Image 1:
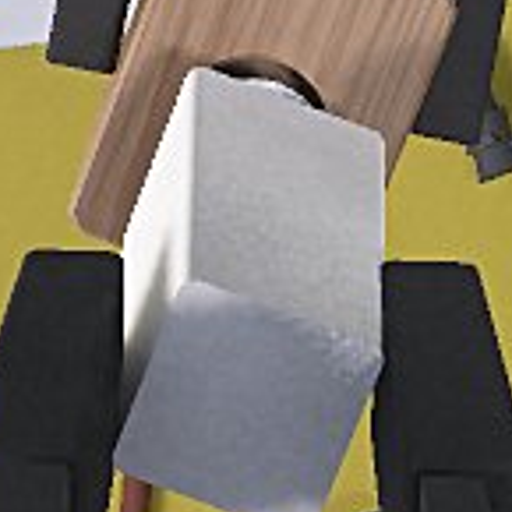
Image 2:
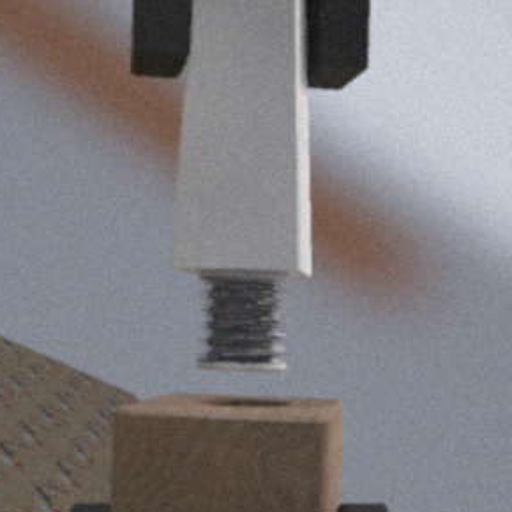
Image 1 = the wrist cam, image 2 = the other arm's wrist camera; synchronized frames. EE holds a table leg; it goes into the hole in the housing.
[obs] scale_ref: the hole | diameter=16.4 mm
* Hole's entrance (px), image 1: (255,131)
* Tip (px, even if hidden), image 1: (254,146)
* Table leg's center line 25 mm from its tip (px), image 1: (252,223)
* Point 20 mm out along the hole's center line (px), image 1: (253,188)
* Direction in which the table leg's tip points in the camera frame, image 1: [0.02, -0.15, 0.99]
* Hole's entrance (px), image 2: (239,402)
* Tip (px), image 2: (240,369)
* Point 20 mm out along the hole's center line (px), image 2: (243,283)
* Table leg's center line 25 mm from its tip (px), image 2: (244,220)
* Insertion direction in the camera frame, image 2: [-0.03, 1.00, -0.01]
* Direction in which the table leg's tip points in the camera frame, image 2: [-0.03, 1.00, -0.01]
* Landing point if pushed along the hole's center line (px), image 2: (239,402)
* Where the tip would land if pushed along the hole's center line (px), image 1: (255,131)

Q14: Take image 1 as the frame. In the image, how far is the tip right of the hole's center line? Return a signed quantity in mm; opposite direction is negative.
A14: 0.0

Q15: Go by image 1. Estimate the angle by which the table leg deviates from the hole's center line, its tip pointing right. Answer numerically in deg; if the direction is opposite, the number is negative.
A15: 0
